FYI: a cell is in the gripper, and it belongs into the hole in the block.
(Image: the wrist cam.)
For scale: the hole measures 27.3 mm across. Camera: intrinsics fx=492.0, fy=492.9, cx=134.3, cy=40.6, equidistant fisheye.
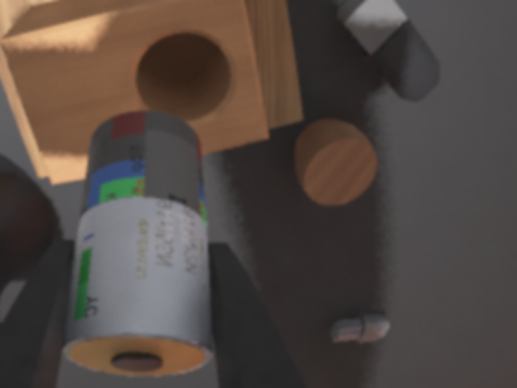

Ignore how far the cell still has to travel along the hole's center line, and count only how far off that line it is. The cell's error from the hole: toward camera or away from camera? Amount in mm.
Away from camera, 5 mm.
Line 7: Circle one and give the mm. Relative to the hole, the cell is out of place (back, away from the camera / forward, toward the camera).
Back, away from the camera, 5 mm
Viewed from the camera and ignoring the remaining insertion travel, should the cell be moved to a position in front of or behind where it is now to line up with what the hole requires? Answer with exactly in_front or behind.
in_front
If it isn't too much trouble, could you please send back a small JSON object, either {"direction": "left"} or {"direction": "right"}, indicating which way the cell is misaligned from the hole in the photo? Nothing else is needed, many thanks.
{"direction": "left"}
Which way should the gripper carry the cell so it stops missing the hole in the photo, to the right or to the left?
It should carry it to the right.
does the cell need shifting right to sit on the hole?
yes
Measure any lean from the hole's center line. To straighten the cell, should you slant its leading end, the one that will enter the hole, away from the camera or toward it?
away
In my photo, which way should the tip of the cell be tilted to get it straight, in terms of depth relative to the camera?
Away from the camera
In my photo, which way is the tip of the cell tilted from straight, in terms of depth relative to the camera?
Toward the camera
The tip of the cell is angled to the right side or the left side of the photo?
It is angled to the right side.
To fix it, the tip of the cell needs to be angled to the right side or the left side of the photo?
It needs to be angled to the left side.
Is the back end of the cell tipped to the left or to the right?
left
